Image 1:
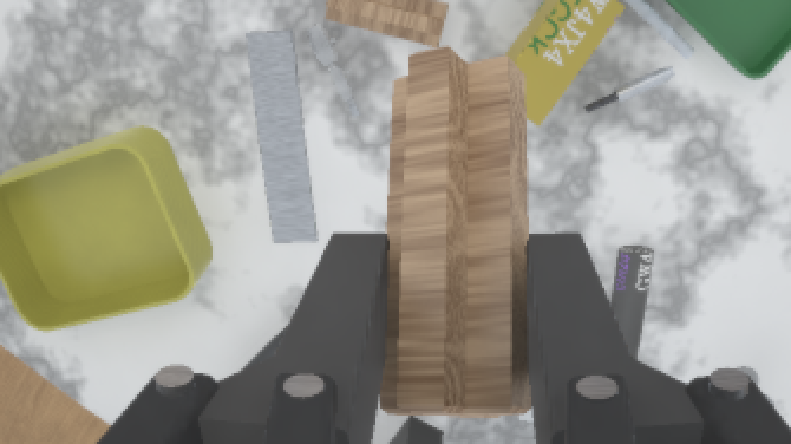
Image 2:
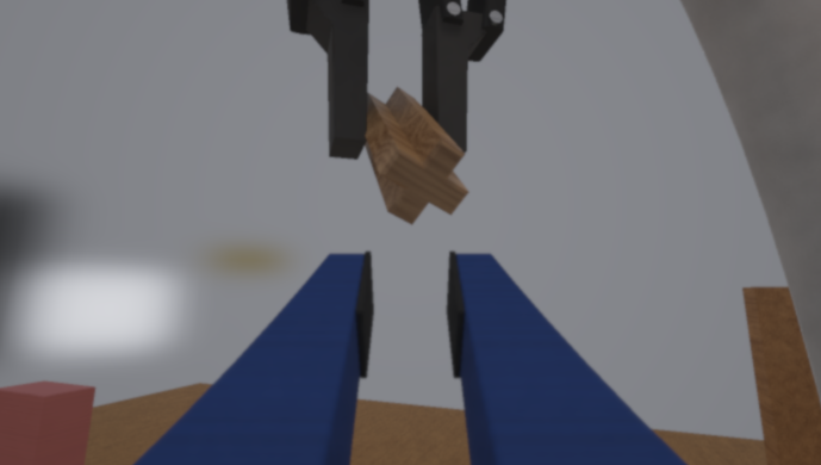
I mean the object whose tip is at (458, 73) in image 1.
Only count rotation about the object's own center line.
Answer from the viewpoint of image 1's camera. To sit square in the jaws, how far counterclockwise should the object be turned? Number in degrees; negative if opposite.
-26
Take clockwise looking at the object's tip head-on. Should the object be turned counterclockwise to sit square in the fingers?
Yes
